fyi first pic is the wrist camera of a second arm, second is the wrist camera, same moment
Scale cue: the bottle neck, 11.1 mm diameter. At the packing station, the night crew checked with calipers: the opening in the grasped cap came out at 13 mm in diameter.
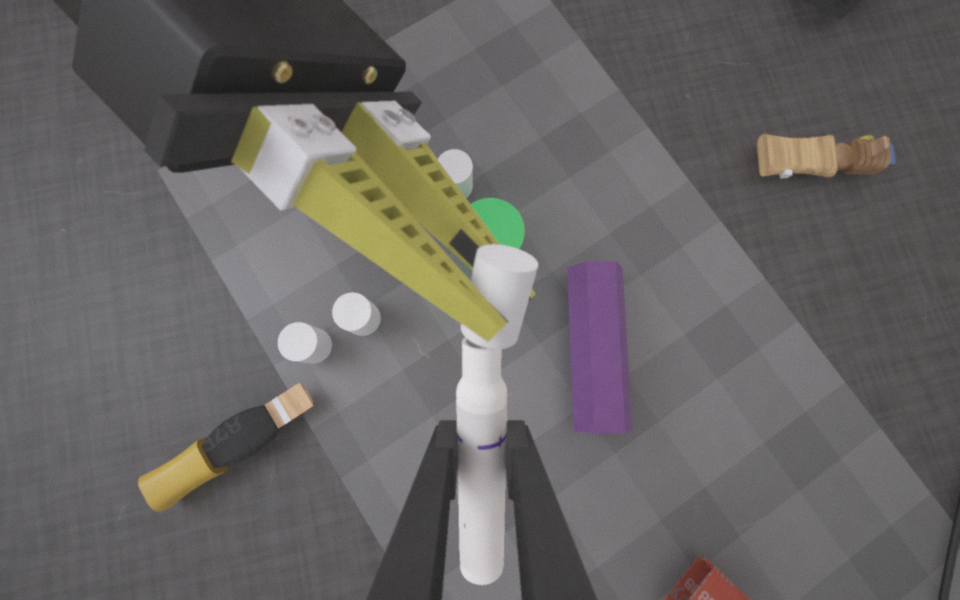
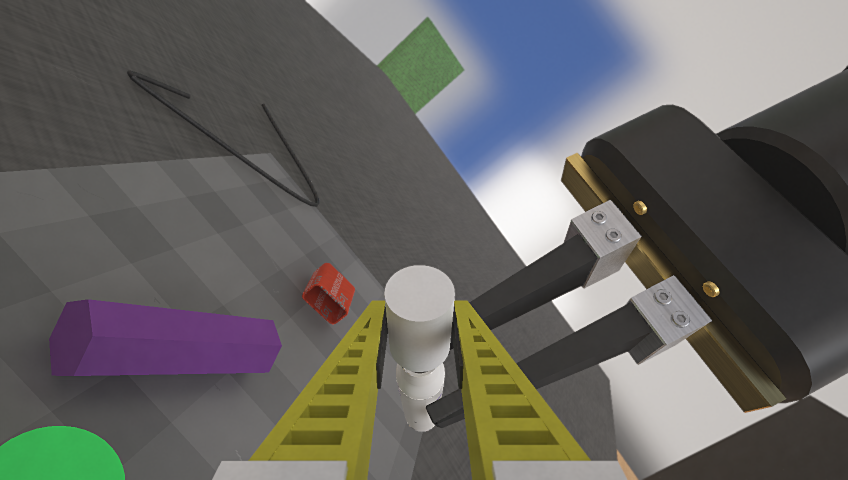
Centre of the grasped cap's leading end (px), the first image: (489, 332)
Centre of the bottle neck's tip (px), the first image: (481, 341)
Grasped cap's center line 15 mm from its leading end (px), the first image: (500, 285)
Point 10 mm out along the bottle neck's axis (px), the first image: (481, 308)
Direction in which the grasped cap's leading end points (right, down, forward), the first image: [-0.20, 0.87, 0.46]
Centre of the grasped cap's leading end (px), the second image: (419, 344)
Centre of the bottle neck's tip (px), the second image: (419, 356)
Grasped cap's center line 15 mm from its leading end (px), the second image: (419, 312)
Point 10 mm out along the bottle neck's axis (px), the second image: (419, 344)
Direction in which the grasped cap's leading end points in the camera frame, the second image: [0.00, 0.68, 0.73]
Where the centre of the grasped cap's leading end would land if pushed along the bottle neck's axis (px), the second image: (419, 348)
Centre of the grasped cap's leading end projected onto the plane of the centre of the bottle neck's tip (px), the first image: (489, 342)

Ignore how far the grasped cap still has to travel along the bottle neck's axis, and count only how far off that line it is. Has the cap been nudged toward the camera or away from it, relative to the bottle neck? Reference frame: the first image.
Toward it

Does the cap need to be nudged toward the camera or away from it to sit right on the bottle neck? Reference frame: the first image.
Away from it

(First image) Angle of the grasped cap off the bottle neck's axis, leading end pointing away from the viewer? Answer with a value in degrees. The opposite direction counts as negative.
6

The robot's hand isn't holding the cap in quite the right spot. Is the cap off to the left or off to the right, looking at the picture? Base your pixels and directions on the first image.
It's off to the right.

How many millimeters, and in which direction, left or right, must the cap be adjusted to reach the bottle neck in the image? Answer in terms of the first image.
2.0 mm, left

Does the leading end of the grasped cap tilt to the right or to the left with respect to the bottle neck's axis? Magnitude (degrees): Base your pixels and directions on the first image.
Left, 12 degrees

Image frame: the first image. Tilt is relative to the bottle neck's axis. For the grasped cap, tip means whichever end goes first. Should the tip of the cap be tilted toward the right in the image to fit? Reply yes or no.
yes

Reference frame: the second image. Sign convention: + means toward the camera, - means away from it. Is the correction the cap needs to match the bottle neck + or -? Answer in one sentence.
The correction is +.
